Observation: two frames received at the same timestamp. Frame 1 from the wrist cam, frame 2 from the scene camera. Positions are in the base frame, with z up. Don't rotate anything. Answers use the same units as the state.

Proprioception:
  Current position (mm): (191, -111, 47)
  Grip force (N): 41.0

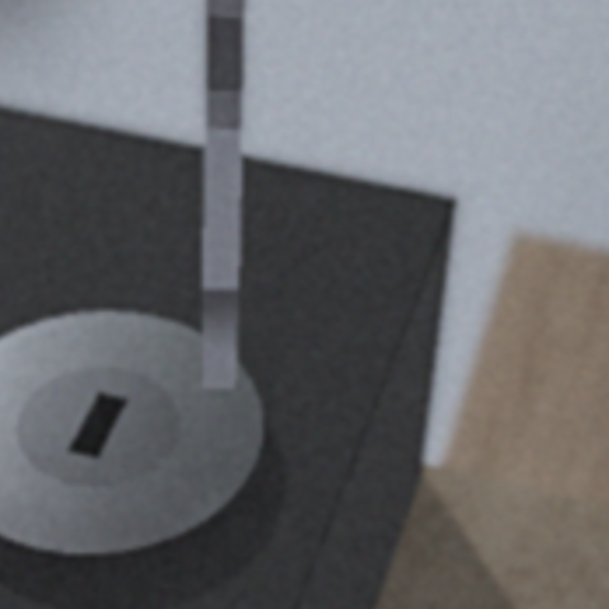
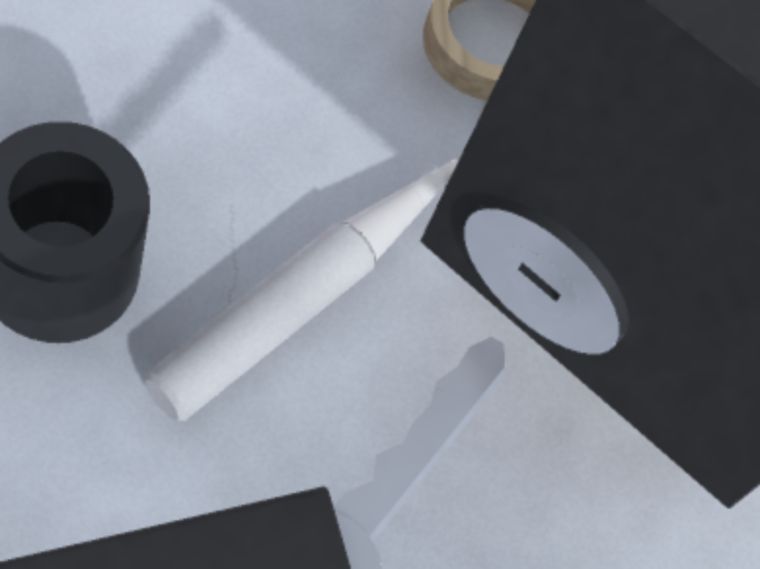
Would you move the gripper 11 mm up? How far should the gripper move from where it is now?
(0, 0, 11)

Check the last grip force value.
41.0 N
